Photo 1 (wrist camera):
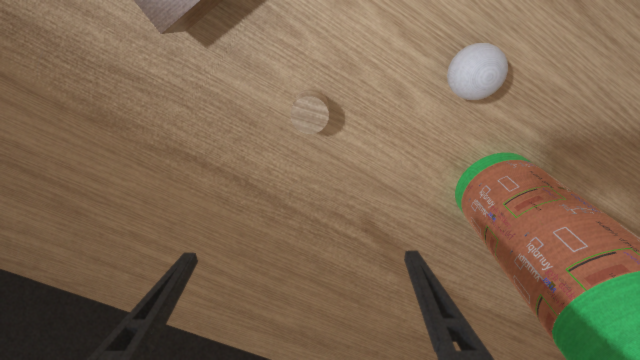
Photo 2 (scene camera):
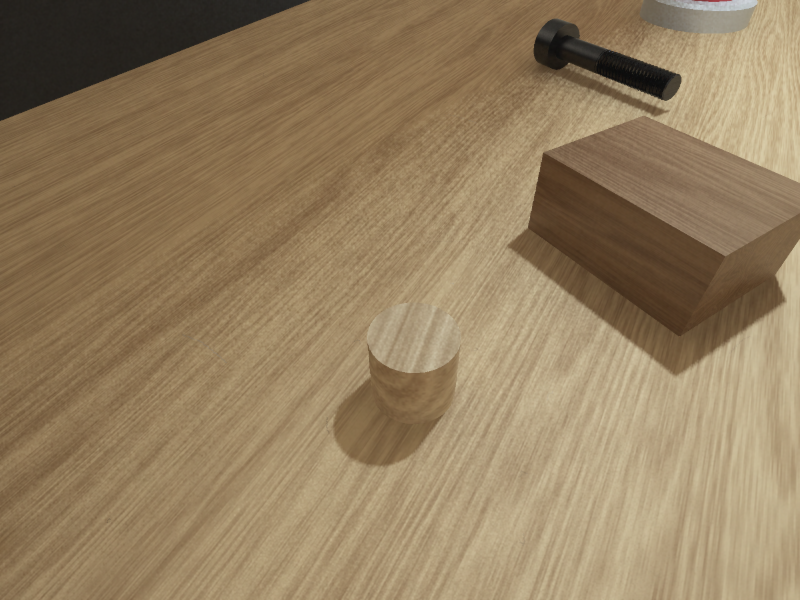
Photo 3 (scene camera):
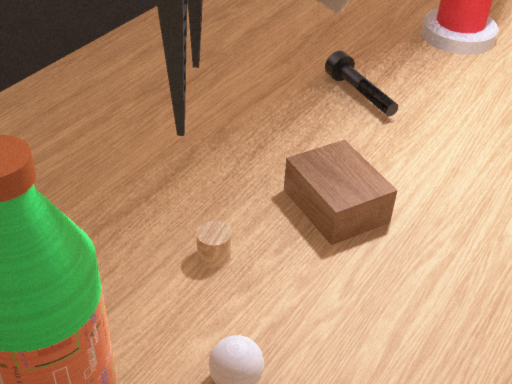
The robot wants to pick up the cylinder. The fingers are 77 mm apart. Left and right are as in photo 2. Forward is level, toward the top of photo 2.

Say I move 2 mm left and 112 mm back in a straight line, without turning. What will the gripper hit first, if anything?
Nothing
